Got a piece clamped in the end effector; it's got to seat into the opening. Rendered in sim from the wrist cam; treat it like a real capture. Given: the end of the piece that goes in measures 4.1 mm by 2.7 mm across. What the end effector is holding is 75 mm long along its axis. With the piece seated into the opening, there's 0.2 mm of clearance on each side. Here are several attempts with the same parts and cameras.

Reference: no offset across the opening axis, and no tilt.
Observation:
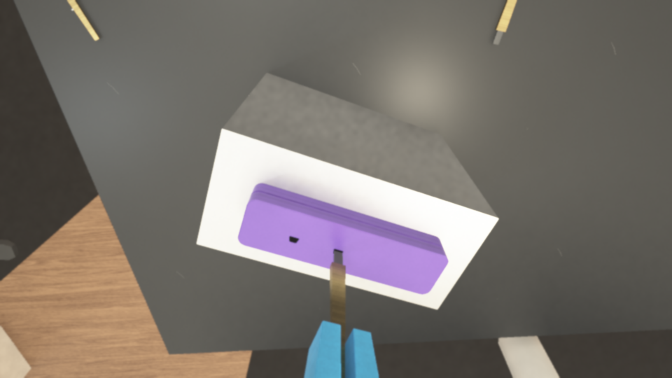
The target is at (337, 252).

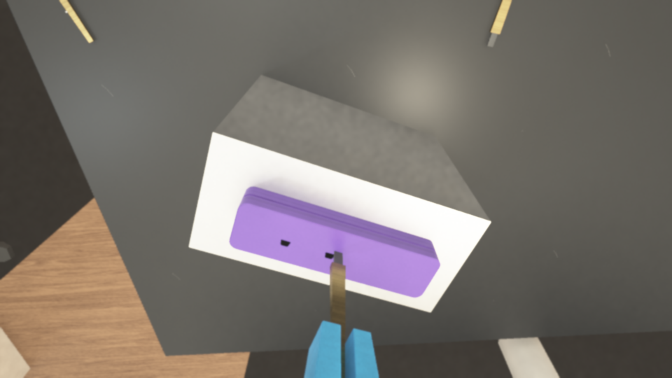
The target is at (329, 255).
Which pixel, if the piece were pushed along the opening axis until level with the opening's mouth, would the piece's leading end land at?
(337, 253)

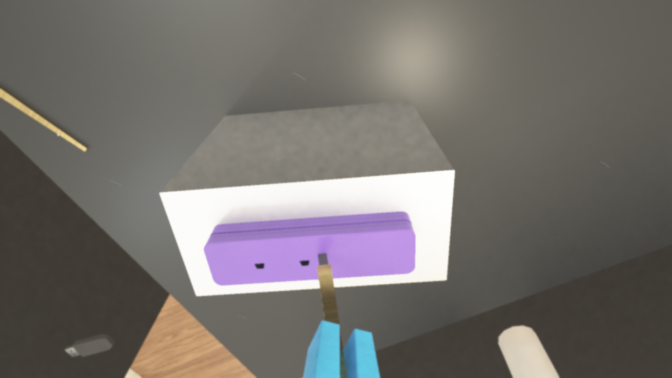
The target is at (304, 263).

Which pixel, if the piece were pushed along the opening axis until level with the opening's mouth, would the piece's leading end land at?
(322, 255)

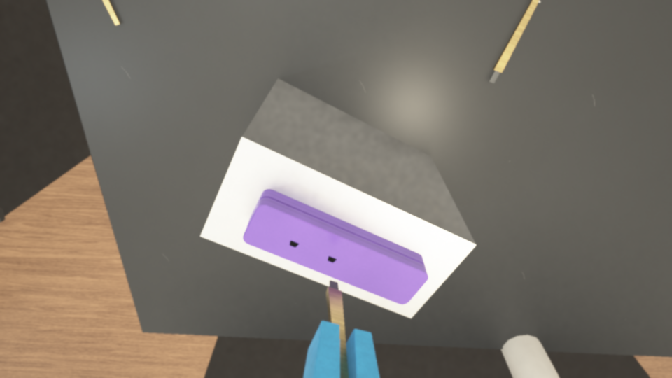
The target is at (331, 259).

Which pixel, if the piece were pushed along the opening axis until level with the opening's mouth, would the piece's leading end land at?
(333, 260)

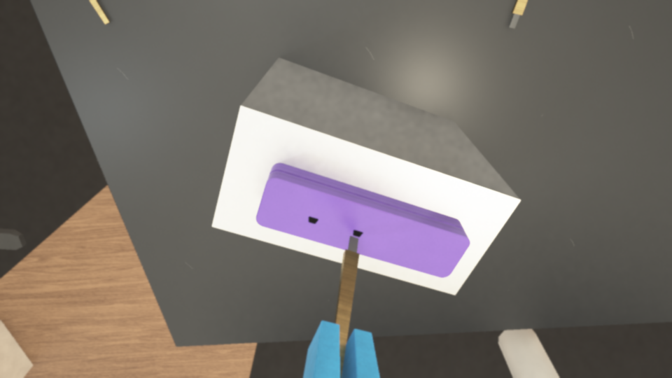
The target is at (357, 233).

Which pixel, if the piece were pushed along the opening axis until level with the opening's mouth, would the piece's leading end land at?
(353, 234)

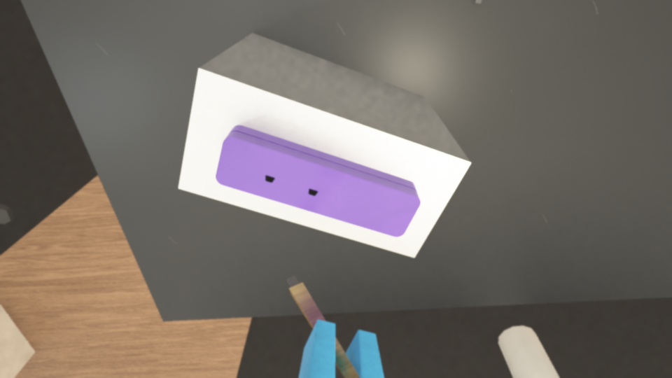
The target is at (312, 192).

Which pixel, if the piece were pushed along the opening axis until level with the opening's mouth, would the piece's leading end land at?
(296, 244)

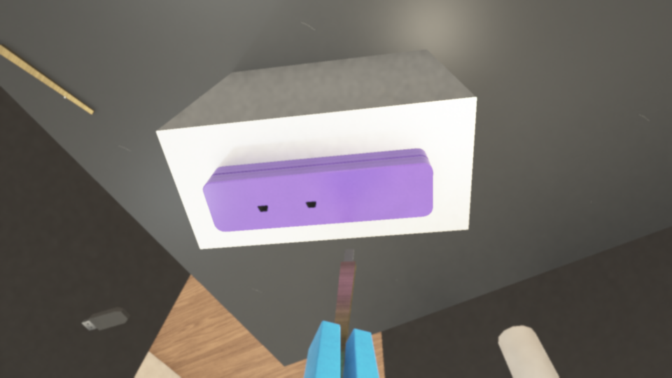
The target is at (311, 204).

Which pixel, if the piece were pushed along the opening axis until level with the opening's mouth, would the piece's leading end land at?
(349, 250)

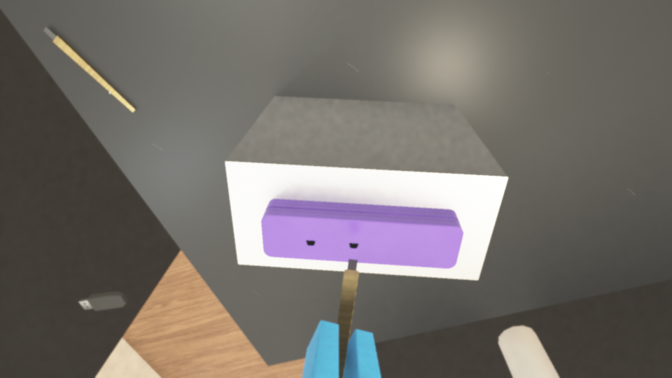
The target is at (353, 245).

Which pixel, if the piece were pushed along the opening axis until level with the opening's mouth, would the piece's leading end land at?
(353, 245)
